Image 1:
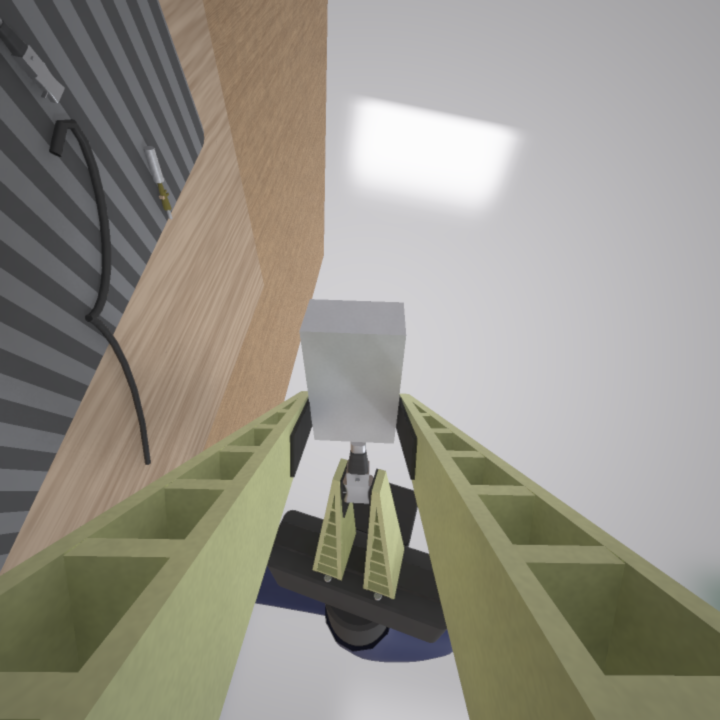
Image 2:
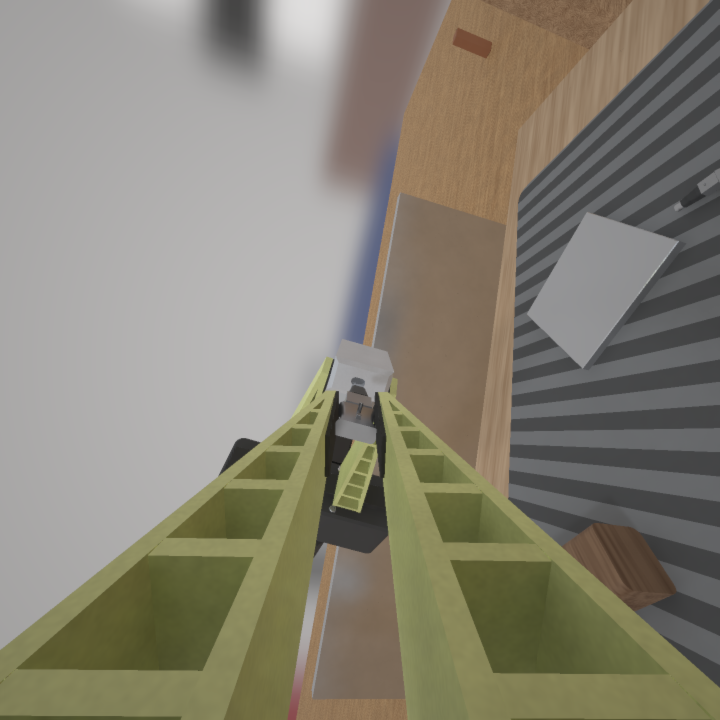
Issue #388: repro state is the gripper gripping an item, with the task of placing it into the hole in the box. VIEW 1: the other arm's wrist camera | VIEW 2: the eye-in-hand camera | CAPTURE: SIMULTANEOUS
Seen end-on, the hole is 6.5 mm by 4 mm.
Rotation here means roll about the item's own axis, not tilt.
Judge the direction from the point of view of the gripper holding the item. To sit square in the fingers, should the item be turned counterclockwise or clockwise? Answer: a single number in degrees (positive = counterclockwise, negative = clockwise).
14

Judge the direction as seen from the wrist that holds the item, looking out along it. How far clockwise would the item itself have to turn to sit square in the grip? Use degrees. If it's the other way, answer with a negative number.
-14

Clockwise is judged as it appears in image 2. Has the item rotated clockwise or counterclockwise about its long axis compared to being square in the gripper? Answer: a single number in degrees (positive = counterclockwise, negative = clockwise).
-14

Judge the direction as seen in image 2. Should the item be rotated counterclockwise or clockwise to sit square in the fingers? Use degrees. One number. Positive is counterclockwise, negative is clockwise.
14
